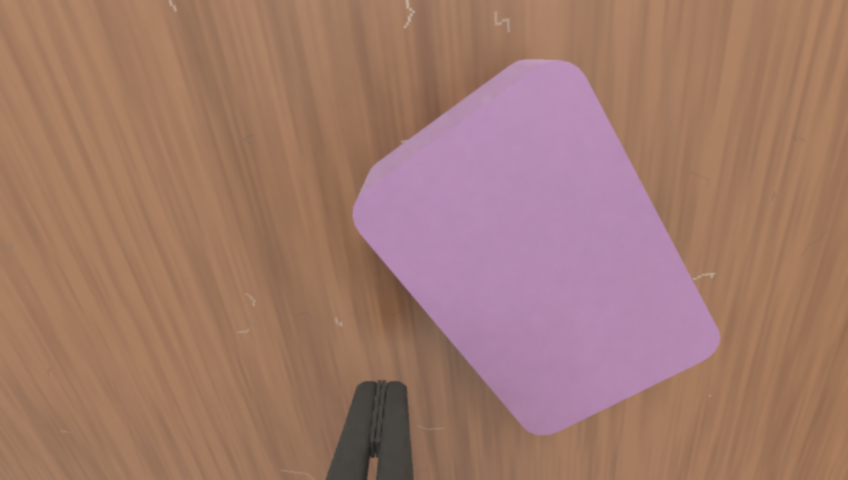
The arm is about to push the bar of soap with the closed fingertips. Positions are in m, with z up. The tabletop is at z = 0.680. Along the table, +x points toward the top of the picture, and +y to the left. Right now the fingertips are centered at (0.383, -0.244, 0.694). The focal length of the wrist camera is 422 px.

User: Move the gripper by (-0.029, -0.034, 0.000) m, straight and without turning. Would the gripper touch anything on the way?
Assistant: No.

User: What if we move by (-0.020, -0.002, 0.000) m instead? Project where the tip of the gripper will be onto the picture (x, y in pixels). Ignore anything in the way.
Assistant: (391, 443)

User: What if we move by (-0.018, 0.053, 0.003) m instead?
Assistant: (189, 446)
